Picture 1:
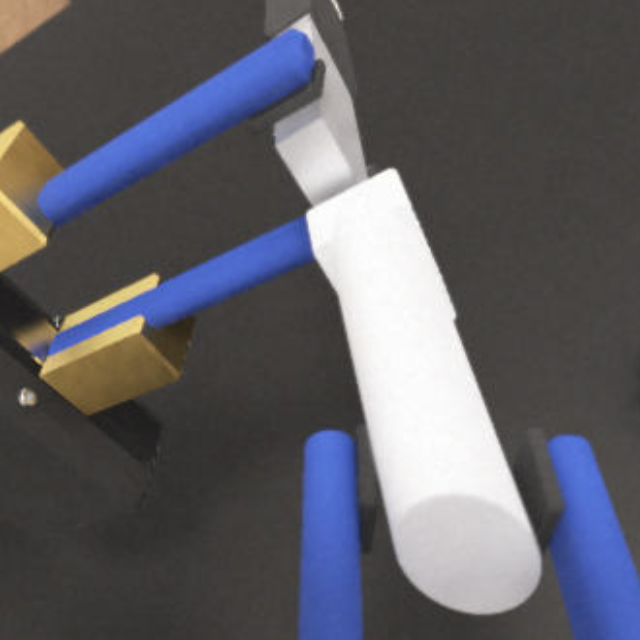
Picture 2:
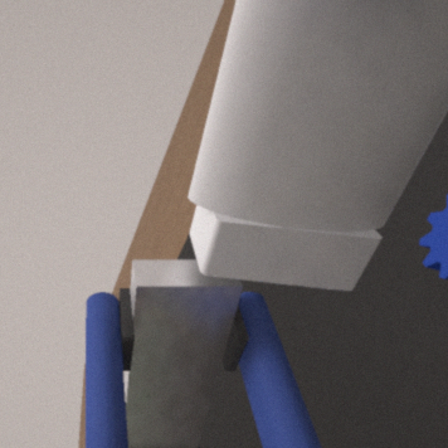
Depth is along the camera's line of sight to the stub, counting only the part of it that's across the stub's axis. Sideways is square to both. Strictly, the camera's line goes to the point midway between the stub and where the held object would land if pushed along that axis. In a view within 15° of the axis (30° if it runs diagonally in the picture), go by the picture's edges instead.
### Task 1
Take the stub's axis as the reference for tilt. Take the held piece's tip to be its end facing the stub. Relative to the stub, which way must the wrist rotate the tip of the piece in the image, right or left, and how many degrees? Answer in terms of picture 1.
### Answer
Right, 4 degrees

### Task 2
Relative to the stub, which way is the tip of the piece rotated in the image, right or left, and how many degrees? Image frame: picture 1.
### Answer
Left, 4 degrees

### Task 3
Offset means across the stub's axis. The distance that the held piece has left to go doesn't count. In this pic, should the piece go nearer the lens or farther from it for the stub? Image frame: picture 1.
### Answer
Nearer

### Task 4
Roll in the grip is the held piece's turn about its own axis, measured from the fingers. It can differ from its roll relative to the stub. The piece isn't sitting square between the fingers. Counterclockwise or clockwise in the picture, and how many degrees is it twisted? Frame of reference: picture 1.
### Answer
Counterclockwise, 27°

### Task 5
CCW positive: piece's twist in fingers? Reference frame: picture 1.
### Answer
+27°

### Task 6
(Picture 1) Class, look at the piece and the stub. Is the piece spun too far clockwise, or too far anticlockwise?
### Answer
clockwise

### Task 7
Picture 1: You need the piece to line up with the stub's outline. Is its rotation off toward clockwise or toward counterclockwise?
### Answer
It's off toward clockwise.

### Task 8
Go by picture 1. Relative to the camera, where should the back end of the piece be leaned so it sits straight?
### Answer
Toward the camera

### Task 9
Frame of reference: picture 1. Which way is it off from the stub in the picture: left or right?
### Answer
Right

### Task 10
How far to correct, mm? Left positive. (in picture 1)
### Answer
8 mm

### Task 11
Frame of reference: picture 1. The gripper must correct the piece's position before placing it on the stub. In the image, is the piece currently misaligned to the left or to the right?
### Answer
To the right
